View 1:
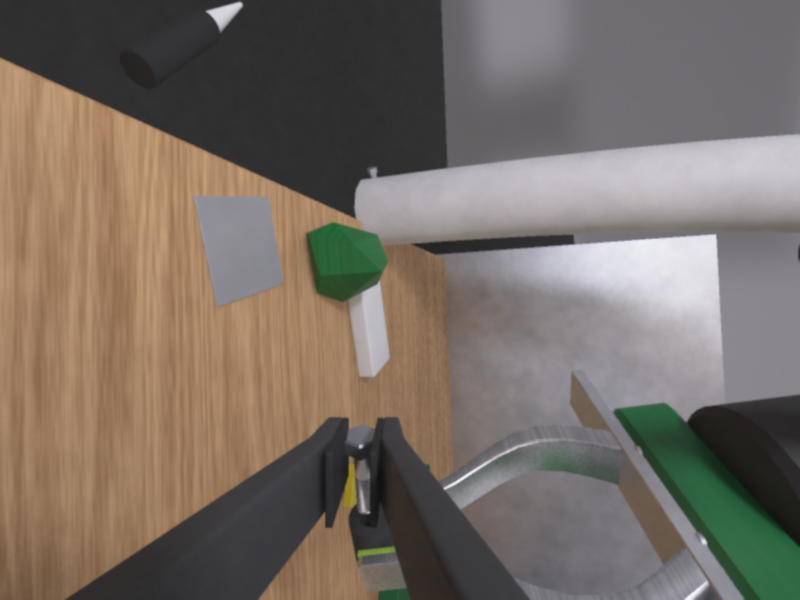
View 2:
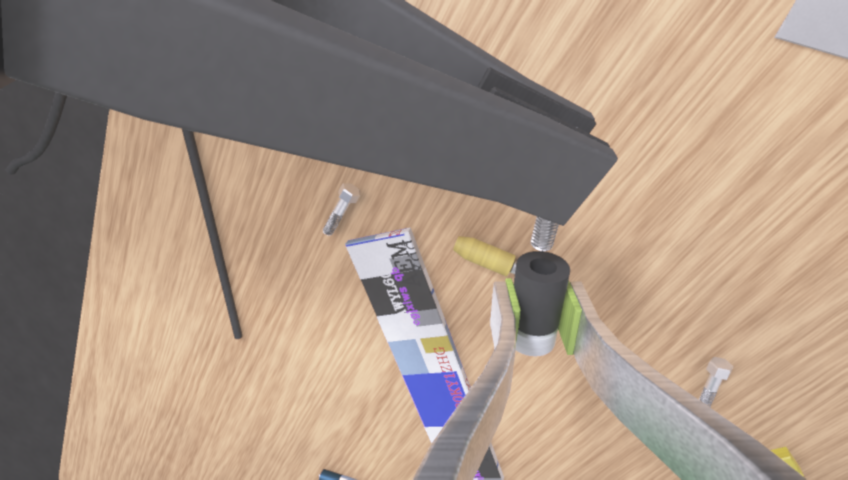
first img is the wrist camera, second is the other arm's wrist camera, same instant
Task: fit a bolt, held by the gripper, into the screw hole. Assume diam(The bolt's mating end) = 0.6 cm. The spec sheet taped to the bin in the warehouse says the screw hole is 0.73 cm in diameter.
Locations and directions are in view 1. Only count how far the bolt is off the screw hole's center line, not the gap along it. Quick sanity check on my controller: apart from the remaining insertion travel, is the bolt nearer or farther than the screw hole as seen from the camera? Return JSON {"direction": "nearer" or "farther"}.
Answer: {"direction": "nearer"}
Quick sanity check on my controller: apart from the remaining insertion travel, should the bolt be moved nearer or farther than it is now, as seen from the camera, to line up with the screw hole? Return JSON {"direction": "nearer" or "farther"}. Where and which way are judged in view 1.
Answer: {"direction": "farther"}
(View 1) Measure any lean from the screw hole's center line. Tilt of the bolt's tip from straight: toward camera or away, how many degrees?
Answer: Toward, 3°
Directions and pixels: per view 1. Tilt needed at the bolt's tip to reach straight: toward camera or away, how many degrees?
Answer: Away, 3°
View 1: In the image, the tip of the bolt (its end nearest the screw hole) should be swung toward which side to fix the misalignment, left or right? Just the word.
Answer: right
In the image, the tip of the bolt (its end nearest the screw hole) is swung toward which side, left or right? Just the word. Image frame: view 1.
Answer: left
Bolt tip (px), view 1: (365, 506)
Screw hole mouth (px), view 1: (368, 516)
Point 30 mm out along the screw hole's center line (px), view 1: (358, 455)
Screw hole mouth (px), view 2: (543, 266)
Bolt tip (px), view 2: (541, 244)
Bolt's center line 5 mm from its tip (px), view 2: (545, 228)
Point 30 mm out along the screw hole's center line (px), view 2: (560, 164)
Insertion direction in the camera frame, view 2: [0.00, 0.82, 0.57]
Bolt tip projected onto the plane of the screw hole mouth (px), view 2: (537, 266)
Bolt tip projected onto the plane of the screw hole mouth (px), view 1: (368, 520)
